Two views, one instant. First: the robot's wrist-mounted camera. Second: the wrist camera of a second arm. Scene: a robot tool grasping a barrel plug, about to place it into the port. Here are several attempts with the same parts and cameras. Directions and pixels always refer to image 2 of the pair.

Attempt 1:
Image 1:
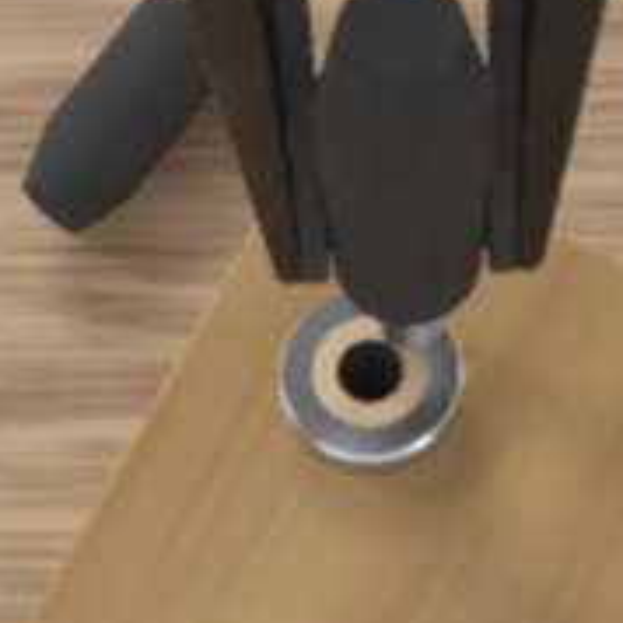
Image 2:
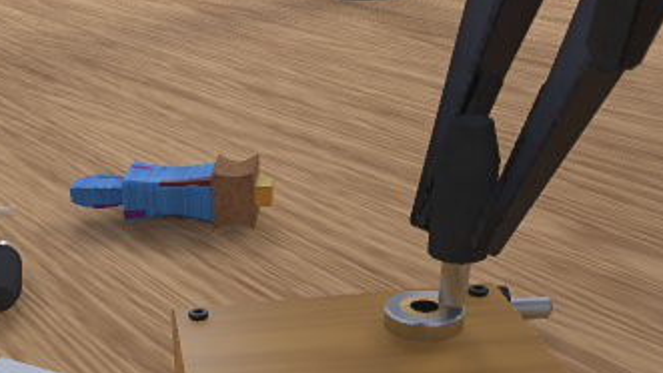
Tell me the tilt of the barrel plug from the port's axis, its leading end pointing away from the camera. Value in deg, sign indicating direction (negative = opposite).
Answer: 0

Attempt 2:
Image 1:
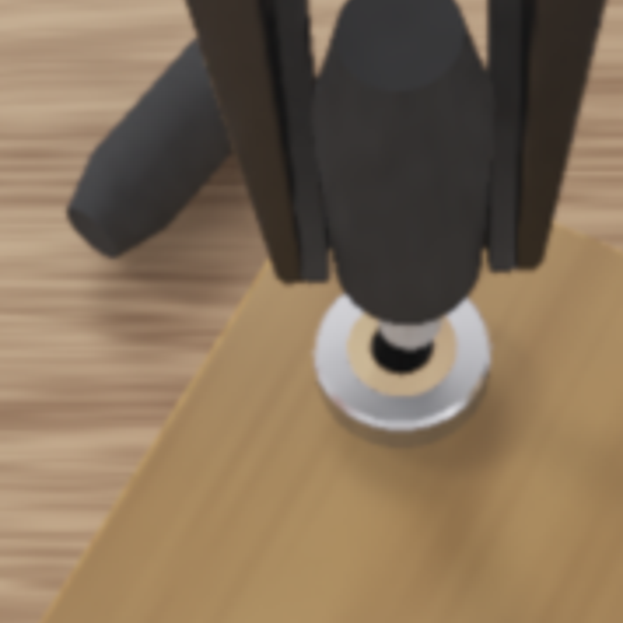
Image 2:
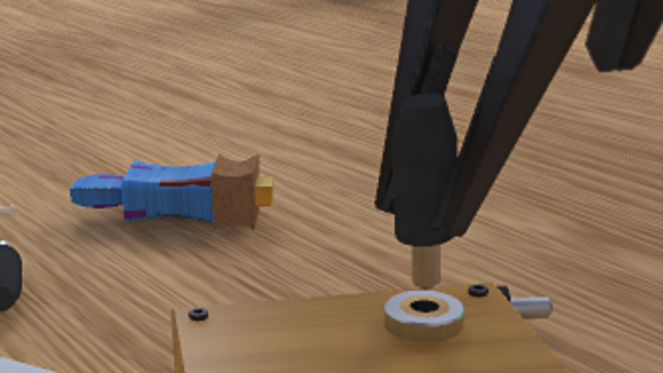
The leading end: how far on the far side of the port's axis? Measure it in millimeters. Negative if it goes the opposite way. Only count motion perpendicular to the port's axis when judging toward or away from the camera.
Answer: -1.2
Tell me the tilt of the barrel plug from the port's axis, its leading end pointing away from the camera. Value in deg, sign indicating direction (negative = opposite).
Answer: 4

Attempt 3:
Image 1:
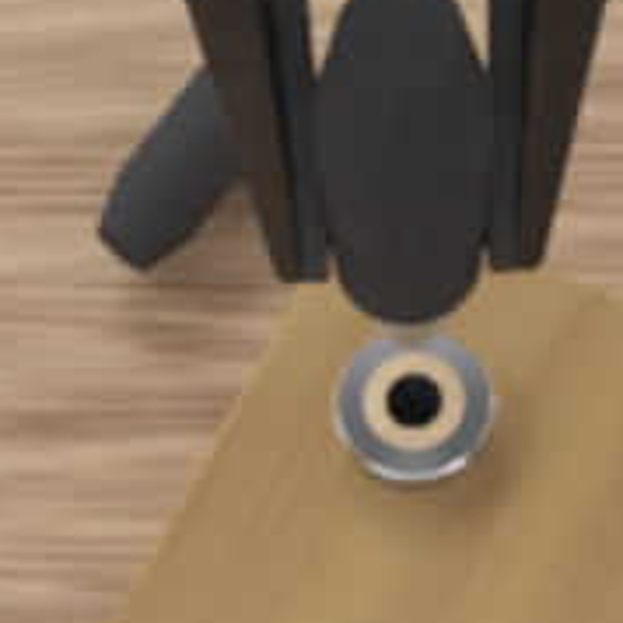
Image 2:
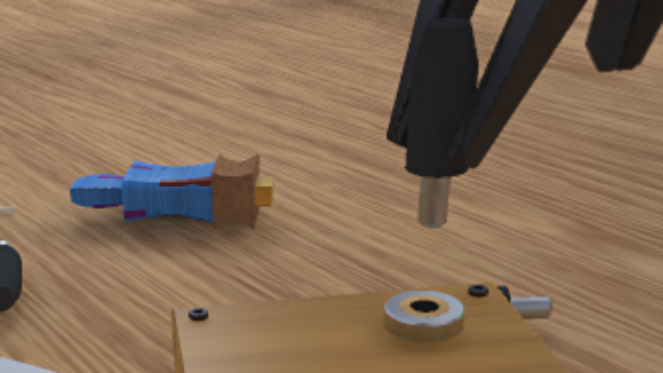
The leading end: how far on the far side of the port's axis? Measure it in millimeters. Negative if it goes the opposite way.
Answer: 0.0
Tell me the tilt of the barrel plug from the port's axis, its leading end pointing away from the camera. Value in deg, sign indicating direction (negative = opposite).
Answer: 0

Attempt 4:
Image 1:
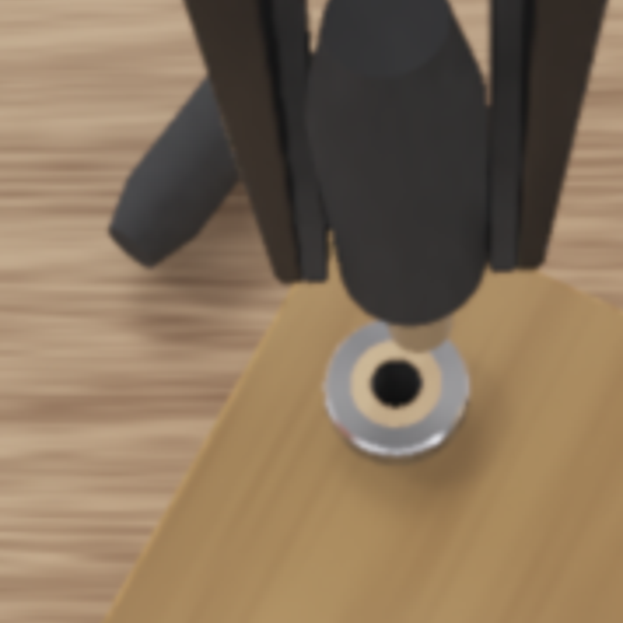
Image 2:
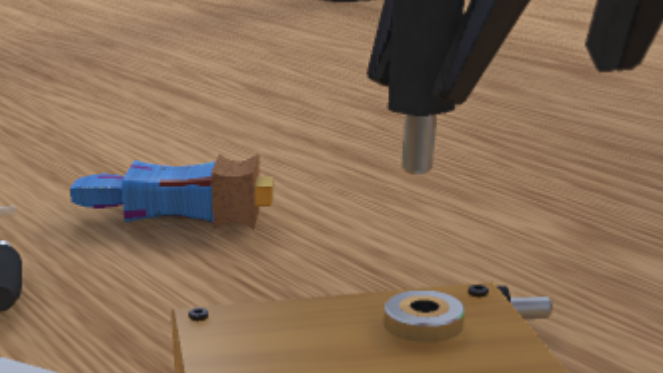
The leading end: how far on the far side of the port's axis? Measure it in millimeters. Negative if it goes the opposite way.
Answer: -7.6
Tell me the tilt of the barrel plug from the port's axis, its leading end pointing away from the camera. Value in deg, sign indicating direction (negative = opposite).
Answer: -3

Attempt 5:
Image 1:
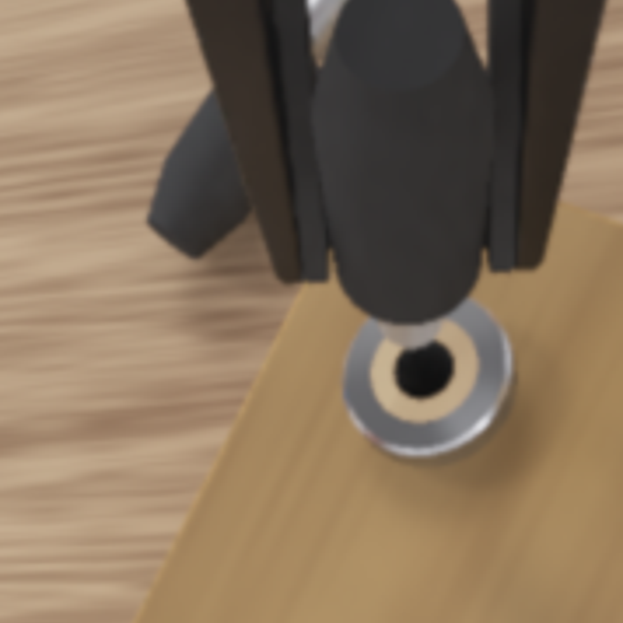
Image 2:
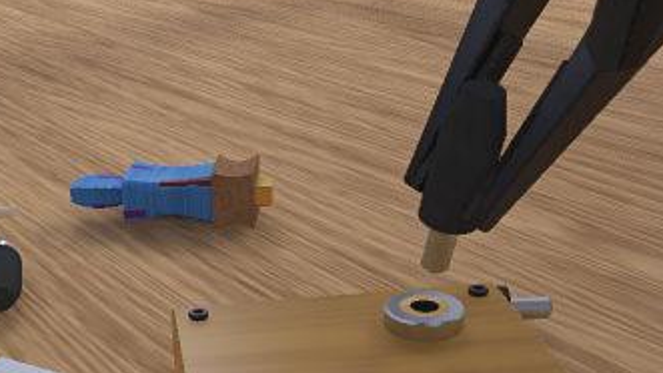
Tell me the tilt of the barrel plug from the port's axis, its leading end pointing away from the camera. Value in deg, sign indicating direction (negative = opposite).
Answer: 8
